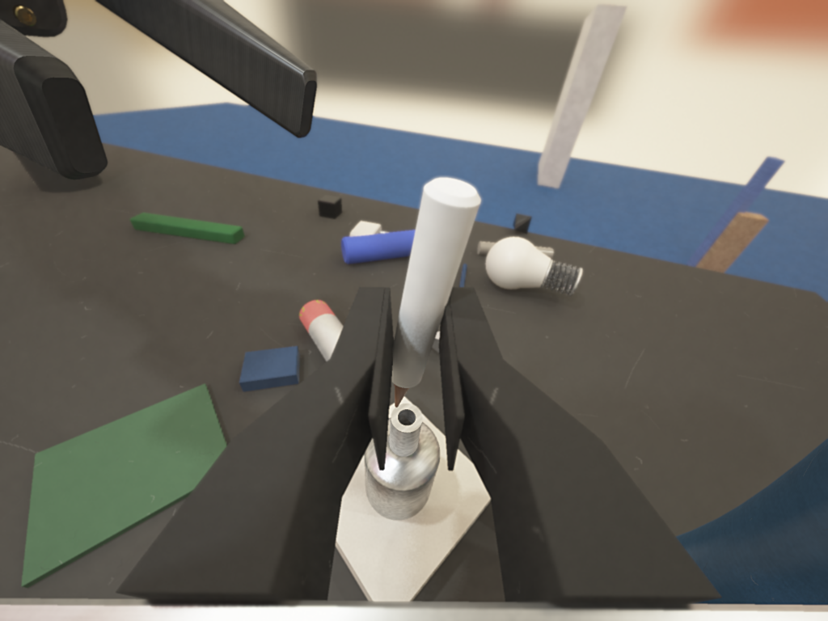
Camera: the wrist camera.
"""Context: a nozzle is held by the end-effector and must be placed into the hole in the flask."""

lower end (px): (396, 405)
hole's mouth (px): (406, 417)
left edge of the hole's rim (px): (397, 416)
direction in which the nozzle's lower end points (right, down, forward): [-0.17, 0.72, 0.67]
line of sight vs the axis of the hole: 31 deg
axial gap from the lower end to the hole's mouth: 12.2 mm
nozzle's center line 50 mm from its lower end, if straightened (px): (409, 250)
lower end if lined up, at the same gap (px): (409, 394)
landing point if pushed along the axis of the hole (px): (394, 428)
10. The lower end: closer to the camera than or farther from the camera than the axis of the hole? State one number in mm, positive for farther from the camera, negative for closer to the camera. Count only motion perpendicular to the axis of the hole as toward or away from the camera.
-4.1
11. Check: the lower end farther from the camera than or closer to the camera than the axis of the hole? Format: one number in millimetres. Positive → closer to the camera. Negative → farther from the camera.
+4.1
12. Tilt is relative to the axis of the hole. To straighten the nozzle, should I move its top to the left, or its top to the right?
Top to the left
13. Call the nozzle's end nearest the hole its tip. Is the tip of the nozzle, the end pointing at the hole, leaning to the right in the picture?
No
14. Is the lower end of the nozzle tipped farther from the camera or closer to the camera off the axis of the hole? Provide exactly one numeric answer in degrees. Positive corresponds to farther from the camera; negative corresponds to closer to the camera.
+3
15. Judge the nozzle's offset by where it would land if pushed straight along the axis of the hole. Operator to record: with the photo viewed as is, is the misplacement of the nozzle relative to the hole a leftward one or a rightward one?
Leftward
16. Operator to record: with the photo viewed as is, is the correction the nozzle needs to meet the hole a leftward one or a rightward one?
Rightward
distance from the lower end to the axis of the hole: 5.4 mm
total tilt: 6 deg
